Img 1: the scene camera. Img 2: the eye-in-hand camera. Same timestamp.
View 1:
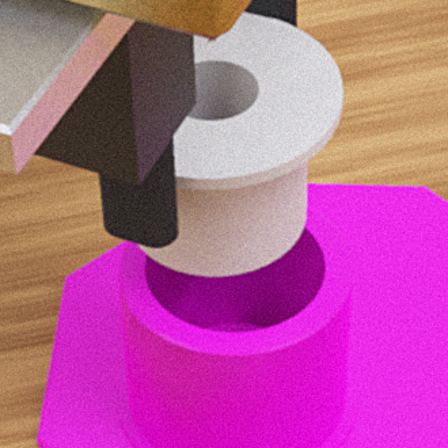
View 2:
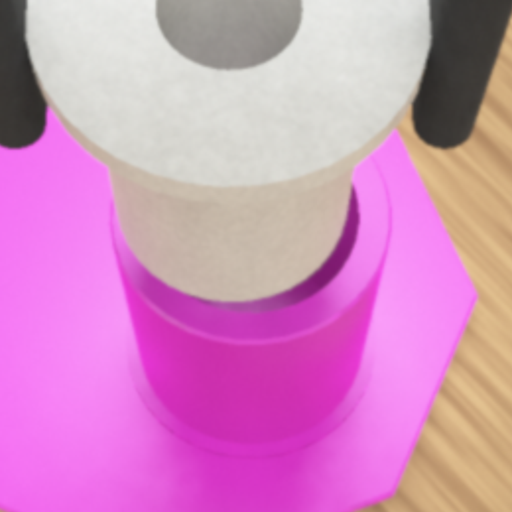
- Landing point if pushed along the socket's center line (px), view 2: x=233, y=241
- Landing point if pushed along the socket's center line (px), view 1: x=217, y=249
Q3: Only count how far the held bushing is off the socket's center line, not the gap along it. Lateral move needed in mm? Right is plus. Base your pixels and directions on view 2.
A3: 2.2 mm
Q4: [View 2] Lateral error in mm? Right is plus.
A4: -2.2 mm
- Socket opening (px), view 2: x=250, y=213
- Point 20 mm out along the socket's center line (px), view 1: x=233, y=164
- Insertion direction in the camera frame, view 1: [0.06, 0.71, 0.71]
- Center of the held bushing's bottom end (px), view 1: x=216, y=211
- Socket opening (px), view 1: x=234, y=265
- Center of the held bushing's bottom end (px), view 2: x=231, y=196
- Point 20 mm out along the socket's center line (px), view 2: x=250, y=74
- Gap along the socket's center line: 7.7 mm
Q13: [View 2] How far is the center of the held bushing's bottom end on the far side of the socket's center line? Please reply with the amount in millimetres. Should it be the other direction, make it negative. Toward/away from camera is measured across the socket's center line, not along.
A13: -3.8
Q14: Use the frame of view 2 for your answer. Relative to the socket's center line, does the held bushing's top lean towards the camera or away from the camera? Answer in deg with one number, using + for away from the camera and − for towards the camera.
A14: 0
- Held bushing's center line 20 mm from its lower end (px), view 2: x=229, y=38
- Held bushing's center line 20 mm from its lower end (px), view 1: x=213, y=106
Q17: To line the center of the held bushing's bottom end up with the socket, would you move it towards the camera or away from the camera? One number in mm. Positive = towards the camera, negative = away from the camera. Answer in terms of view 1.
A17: 3.6
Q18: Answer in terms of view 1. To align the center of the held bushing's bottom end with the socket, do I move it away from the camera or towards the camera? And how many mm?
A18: Towards, 3.6 mm
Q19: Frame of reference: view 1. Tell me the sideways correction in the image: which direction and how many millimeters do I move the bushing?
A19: Right, 2.5 mm
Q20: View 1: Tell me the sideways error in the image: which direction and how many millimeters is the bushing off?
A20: Left, 2.5 mm
